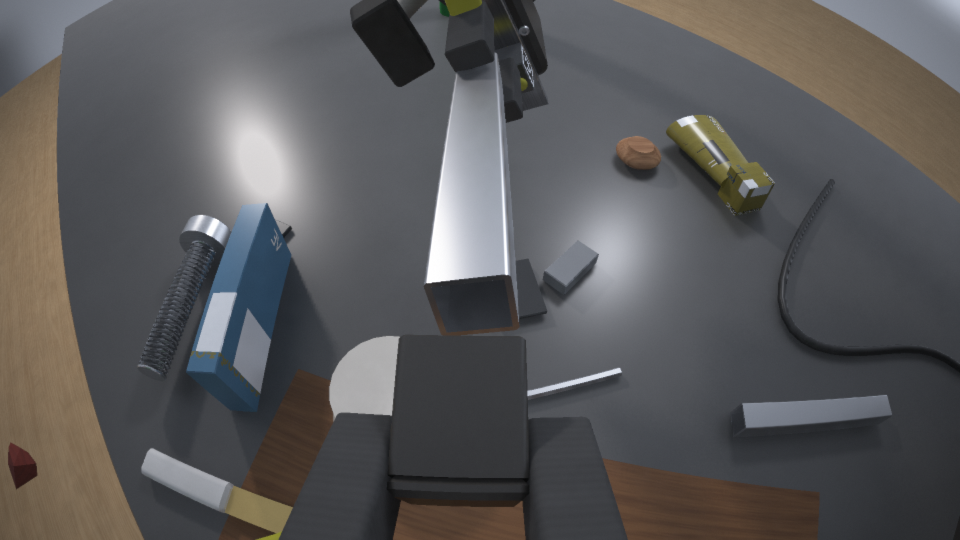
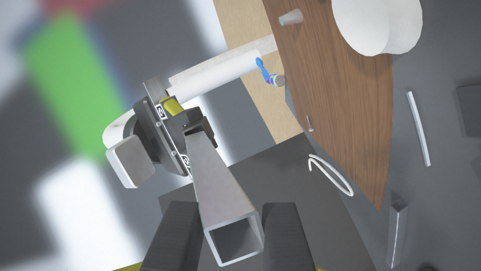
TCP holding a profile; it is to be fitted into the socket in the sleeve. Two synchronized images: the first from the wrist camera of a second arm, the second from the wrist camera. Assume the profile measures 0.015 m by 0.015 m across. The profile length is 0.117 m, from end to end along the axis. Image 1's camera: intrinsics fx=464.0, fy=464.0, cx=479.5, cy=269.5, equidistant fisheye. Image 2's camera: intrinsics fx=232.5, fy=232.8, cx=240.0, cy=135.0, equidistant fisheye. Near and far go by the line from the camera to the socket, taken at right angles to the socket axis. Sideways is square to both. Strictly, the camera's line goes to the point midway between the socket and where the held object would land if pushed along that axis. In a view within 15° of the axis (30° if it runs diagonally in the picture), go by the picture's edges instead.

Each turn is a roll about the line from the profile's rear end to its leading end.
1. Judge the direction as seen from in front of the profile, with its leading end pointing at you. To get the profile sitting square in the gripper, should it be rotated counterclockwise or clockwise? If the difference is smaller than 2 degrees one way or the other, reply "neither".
Counterclockwise
